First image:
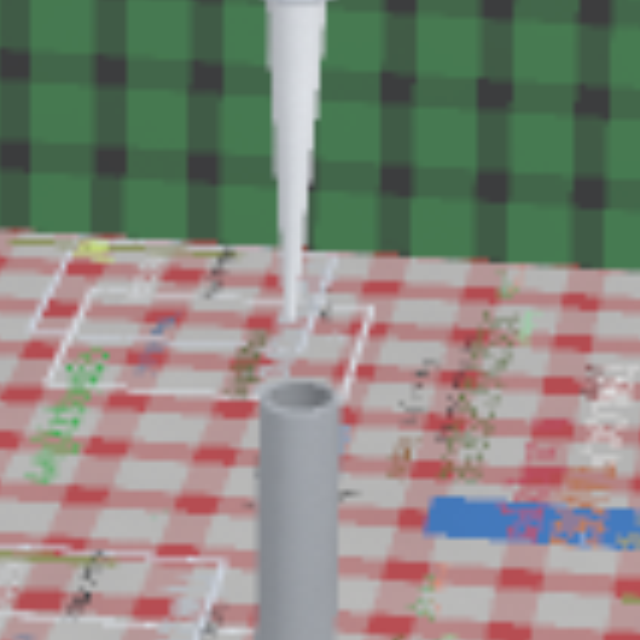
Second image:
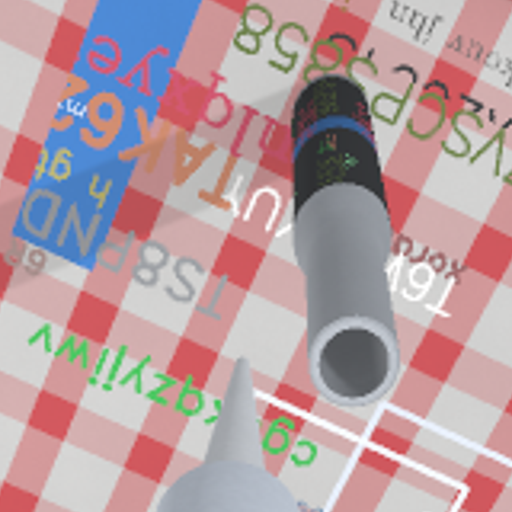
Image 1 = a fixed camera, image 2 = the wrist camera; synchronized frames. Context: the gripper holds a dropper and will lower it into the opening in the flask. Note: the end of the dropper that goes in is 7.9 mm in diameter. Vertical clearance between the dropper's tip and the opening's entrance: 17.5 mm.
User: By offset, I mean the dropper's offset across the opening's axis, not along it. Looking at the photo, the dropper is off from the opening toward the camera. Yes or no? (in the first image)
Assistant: Yes
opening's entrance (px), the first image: [300, 395]
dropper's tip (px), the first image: [290, 317]
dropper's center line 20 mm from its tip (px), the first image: [293, 173]
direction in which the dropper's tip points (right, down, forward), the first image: [-0.03, 0.98, 0.21]
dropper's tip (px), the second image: [242, 364]
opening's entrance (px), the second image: [354, 363]
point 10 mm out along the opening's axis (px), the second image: [356, 391]
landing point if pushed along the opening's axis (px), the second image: [245, 316]
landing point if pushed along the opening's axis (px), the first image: [287, 441]
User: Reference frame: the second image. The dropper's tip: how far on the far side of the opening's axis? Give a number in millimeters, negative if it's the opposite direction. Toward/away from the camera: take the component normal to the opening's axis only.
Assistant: -6.1
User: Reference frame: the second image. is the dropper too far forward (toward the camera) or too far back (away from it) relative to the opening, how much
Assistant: too far forward, 6.1 mm
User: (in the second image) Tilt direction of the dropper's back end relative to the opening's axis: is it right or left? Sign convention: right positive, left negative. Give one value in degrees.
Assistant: 0
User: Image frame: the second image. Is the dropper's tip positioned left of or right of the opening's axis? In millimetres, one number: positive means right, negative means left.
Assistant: -12.7
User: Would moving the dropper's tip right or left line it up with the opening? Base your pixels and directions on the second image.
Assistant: right
